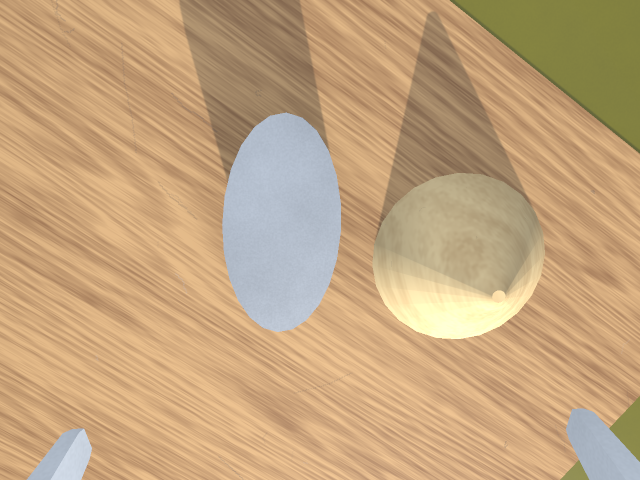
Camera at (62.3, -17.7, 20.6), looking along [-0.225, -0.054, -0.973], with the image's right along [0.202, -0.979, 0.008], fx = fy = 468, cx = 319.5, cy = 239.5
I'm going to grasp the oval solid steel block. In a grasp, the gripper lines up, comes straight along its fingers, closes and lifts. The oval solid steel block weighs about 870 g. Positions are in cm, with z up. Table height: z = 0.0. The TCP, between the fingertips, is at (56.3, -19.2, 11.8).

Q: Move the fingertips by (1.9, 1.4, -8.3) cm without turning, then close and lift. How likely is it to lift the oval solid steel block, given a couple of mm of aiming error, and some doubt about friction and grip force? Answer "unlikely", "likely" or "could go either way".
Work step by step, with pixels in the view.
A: Open fingertips: (159, 246) and (433, 234)
Their height above the table: 3.6 cm
Way in: clear.
The fingers overlap it by 0.9 cm from their tips.
Width at the pads: 4.1 cm
Once gripped, the pads press on it head-on.
Weight: about 870 g
Center of mass: (285, 217)
The pads can hold that.
Answer: likely

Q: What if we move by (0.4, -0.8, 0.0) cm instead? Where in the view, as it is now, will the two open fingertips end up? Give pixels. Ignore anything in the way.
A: (129, 430) and (611, 411)

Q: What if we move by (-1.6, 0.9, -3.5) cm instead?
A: (110, 402) and (459, 388)
